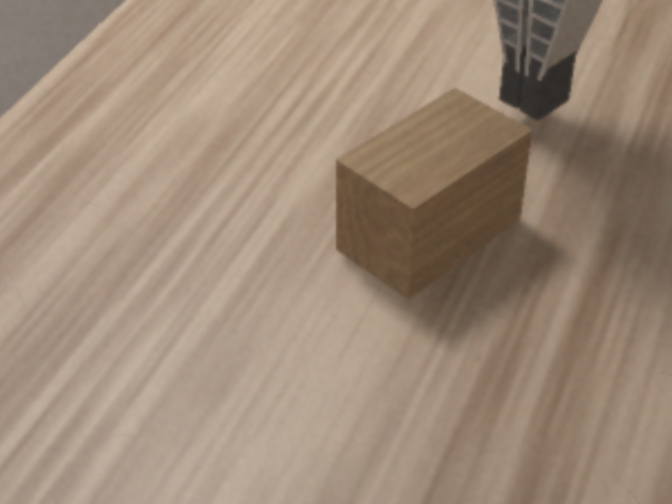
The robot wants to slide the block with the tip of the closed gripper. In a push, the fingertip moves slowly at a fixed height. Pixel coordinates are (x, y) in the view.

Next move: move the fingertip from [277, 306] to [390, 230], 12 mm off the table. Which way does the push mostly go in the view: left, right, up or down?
right

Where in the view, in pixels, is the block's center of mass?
[432, 190]

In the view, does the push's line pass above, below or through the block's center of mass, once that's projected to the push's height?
Through it

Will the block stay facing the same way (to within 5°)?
Yes
